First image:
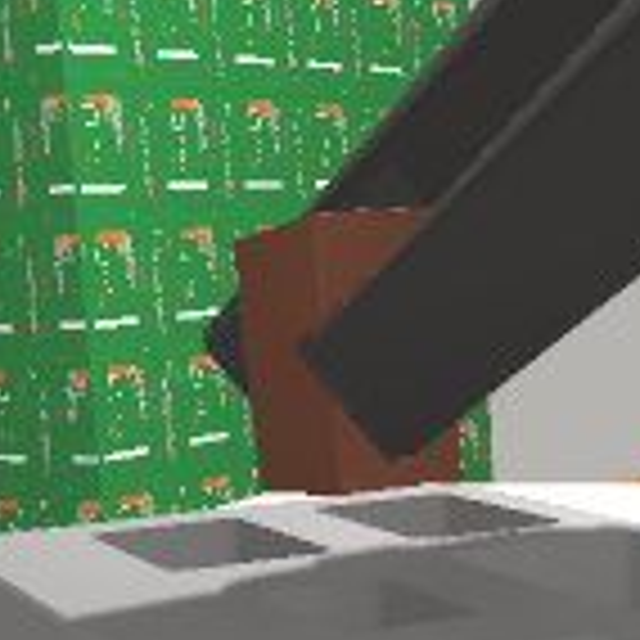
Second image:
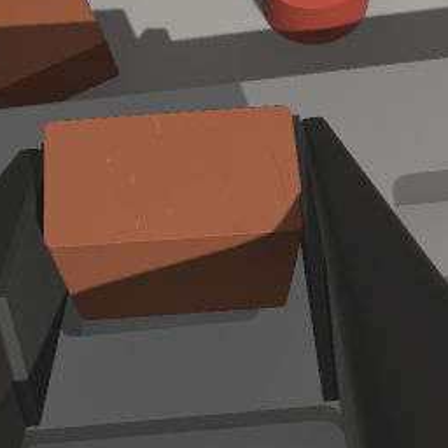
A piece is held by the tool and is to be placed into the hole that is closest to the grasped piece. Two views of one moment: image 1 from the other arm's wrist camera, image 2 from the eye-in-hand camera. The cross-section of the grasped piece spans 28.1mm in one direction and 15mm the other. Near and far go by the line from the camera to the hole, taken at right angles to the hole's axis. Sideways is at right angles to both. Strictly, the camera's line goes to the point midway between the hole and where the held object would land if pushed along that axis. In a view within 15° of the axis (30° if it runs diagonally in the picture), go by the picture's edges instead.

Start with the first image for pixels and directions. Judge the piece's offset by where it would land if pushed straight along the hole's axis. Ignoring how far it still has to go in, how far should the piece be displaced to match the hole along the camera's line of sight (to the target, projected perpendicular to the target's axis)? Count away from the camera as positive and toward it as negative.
-5.6 mm

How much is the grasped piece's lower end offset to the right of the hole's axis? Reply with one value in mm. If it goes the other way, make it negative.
0.3

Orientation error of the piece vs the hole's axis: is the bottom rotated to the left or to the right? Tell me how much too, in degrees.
3° right

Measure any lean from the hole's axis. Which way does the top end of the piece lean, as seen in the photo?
Left

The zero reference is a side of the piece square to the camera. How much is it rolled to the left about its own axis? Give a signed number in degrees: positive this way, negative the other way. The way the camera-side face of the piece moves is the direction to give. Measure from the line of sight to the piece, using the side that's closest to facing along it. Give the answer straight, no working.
-22

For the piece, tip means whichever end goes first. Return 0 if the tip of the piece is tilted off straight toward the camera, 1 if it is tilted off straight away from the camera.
0

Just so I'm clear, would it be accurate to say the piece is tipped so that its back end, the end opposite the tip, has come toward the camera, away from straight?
No
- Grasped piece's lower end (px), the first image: [358, 487]
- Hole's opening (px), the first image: [363, 603]
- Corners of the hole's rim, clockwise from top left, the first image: [251, 594], [379, 576], [485, 613], [346, 634]
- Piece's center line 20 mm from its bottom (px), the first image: [339, 315]
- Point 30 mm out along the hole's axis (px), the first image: [347, 343]
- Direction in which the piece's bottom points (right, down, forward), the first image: [0.10, 0.99, 0.12]
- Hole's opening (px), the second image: [156, 273]
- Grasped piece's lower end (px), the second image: [180, 260]
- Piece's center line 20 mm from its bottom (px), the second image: [174, 208]
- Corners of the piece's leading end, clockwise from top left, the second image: [78, 216], [276, 202], [288, 307], [79, 321]
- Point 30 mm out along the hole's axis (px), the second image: [120, 205]
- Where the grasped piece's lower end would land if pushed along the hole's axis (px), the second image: [191, 285]
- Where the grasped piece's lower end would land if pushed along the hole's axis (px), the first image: [365, 594]

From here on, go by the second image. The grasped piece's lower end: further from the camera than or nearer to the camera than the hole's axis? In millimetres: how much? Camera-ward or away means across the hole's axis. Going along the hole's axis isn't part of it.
4.1 mm nearer
